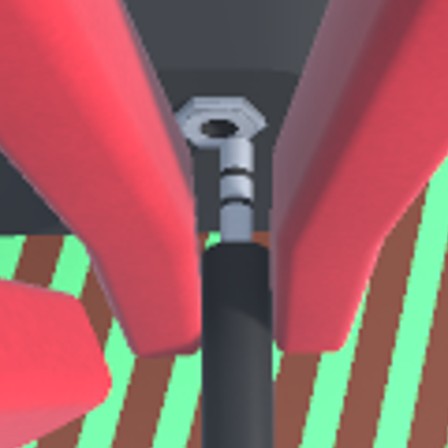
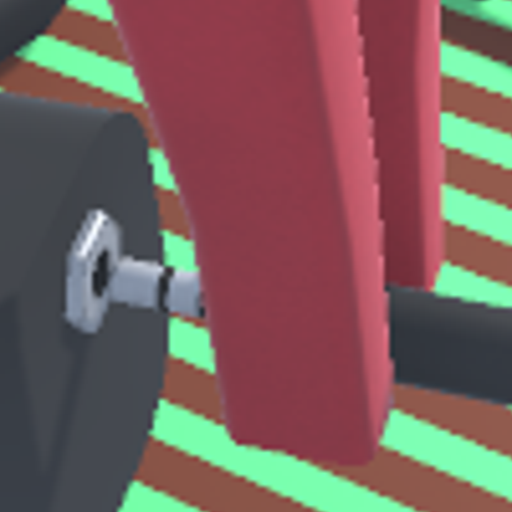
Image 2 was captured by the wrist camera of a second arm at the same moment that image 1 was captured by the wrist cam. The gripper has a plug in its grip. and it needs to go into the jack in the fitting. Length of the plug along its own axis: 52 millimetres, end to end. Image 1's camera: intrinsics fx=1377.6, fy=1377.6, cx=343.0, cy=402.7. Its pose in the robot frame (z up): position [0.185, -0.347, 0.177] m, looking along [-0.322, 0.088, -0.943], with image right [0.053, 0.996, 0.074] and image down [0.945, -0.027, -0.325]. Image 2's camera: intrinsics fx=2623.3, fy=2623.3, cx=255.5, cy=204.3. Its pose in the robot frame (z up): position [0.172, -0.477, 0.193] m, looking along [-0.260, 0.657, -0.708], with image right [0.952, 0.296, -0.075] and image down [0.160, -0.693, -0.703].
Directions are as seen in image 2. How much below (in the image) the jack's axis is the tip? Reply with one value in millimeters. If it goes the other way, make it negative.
0

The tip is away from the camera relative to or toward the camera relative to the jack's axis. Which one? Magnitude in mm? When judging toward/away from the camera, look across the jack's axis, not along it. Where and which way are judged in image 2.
away, 3 mm

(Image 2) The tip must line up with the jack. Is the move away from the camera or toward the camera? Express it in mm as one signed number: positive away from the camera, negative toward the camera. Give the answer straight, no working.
-3
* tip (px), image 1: (235, 140)
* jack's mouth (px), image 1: (218, 128)
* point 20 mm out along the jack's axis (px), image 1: (223, 295)
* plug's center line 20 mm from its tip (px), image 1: (236, 306)
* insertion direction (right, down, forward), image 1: [-0.05, -0.95, 0.32]
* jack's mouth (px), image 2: (101, 273)
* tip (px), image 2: (114, 278)
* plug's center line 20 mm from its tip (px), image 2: (351, 325)
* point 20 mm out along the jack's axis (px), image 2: (343, 316)
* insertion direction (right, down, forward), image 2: [-0.95, -0.16, 0.26]
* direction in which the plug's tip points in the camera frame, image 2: [-0.95, -0.18, 0.27]
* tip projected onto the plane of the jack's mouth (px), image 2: (112, 277)
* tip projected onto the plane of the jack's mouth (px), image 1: (235, 139)

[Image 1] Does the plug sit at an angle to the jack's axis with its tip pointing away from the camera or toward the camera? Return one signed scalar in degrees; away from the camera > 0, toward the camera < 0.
0

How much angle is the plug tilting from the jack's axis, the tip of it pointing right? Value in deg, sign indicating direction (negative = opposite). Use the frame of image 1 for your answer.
1

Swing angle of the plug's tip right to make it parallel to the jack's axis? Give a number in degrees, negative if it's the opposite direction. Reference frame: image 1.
-1

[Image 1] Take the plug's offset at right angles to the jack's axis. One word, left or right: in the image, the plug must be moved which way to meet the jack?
left

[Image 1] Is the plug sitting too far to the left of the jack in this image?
No
